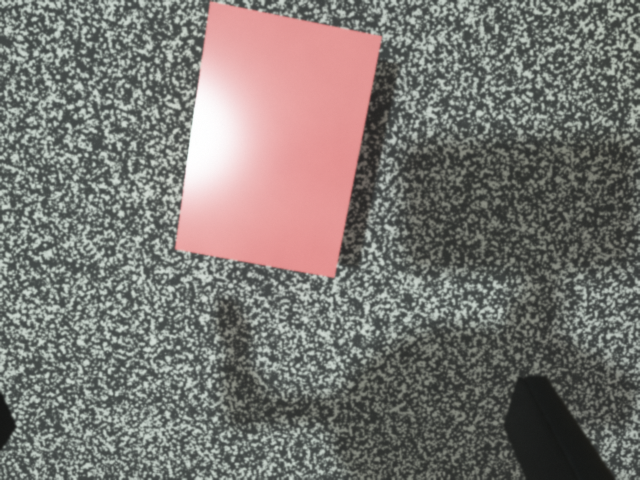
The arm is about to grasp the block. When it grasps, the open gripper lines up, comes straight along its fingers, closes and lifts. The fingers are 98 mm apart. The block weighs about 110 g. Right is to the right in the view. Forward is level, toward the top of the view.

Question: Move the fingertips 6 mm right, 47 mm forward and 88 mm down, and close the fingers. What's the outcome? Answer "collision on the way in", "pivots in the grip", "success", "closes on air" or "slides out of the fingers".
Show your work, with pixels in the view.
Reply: Open fingertips: (166, 160) and (434, 162)
Their height above the table: 6 mm
Way in: clear.
The fingers overlap it by 30 mm from their tips.
Width at the pads: 53 mm
Once gripped, the pads press on it about 5° from head-on.
Weight: about 110 g
Center of mass: (278, 148)
The pads can hold that.
Answer: success

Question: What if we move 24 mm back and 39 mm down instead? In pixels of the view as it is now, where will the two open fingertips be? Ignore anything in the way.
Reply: (104, 413) and (448, 412)
